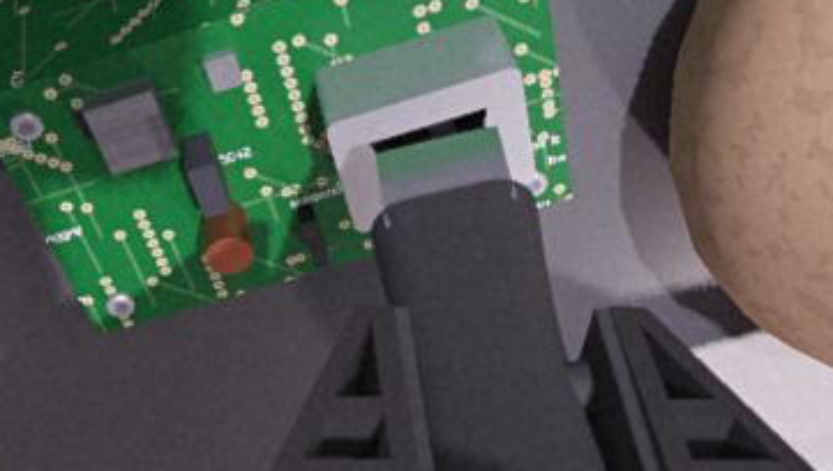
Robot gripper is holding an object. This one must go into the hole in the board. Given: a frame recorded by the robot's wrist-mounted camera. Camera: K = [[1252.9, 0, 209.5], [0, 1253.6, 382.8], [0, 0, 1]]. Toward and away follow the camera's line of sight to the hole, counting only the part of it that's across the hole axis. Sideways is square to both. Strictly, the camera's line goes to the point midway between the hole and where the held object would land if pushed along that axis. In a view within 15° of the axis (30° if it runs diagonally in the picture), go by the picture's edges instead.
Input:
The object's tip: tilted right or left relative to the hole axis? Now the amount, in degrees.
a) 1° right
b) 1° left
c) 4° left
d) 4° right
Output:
d
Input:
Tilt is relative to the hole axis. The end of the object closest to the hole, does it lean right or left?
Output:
It leans right.
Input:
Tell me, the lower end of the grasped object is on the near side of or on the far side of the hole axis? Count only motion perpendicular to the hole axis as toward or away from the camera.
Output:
Near side
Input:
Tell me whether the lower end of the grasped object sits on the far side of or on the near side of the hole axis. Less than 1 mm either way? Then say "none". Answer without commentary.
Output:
Near side
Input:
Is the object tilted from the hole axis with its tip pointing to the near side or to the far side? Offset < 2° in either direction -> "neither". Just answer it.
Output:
Far side
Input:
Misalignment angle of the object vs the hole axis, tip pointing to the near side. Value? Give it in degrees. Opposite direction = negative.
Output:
-4
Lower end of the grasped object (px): (441, 168)
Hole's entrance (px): (434, 154)
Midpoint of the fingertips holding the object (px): (490, 347)
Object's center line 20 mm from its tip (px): (465, 280)
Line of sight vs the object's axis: 38°
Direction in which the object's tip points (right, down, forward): [0.00, -0.72, 0.69]
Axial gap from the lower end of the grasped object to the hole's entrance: 10 mm
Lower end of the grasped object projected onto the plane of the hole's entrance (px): (424, 119)
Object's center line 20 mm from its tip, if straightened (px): (481, 284)
